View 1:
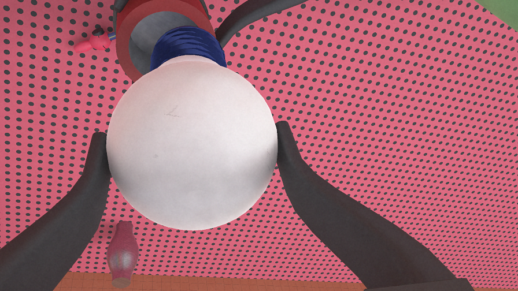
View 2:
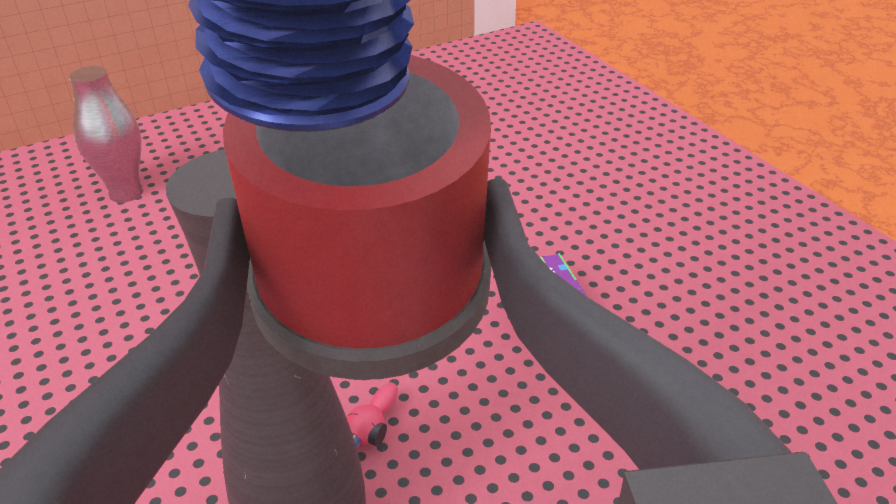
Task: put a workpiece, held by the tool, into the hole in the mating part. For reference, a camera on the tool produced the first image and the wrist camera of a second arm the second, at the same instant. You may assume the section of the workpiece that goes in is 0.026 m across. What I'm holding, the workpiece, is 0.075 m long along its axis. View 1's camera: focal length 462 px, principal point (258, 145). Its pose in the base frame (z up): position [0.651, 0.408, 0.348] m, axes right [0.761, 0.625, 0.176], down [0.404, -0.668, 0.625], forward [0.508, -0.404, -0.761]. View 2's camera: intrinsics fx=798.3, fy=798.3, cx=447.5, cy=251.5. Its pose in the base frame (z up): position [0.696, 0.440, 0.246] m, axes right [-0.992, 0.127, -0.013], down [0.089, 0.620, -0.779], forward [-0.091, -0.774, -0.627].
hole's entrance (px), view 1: (167, 48)
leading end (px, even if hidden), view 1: (188, 59)
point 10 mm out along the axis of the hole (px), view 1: (170, 59)
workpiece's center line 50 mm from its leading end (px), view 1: (193, 137)
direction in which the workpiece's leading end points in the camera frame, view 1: [-0.15, -0.57, 0.81]
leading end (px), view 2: (308, 80)
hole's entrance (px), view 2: (358, 120)
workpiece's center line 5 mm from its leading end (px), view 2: (306, 43)
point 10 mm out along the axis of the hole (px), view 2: (353, 56)
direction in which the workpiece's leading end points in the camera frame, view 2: [-0.06, 0.76, 0.65]
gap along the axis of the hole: 0.009 m
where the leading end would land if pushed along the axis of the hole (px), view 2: (316, 137)
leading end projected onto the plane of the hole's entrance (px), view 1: (185, 50)
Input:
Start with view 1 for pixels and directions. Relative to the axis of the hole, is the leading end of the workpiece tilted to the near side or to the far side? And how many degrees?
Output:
near side, 1°
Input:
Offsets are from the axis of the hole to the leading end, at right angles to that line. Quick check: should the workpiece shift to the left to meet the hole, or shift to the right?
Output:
It should shift to the left.
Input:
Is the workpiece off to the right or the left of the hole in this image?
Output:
The right
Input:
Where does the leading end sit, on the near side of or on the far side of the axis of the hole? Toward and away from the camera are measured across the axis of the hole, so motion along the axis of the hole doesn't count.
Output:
far side
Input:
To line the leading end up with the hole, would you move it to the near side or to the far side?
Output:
near side
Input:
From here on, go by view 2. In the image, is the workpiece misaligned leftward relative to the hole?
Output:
Yes
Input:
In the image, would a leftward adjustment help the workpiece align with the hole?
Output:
No
